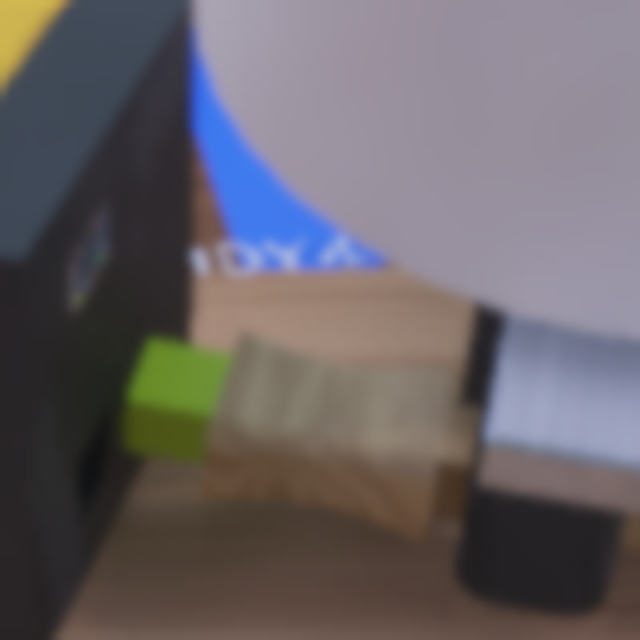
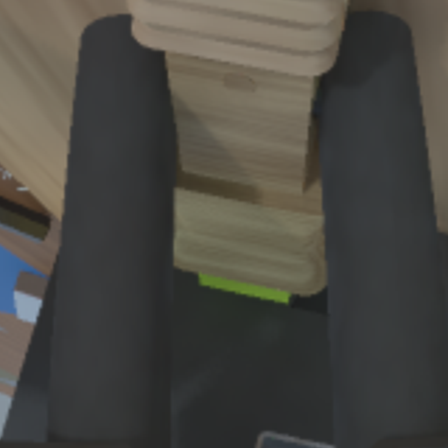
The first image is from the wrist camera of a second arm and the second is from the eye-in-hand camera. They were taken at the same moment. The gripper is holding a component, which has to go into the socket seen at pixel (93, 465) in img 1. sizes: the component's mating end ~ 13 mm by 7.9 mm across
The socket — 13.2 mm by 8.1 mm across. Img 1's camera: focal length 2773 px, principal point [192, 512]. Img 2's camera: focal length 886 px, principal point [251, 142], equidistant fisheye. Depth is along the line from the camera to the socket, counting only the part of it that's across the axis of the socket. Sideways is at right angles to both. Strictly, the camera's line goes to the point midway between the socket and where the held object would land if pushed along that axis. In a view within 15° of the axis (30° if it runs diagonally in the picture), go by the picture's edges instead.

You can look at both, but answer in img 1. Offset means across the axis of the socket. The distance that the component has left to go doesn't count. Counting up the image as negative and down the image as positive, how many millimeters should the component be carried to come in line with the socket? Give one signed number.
+7.9 mm
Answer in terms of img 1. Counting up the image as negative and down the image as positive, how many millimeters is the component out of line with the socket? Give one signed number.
-7.9 mm
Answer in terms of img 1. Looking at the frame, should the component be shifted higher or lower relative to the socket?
Lower
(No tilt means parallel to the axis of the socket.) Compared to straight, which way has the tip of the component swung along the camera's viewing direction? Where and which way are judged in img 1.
Toward the camera
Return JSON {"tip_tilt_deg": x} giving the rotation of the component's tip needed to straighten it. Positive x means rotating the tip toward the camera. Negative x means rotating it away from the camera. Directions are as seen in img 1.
{"tip_tilt_deg": -6.2}
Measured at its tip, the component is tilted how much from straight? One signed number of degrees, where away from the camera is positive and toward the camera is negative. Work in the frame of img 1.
-6.2°
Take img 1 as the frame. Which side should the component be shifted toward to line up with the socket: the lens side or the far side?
the lens side
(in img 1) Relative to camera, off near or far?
Far
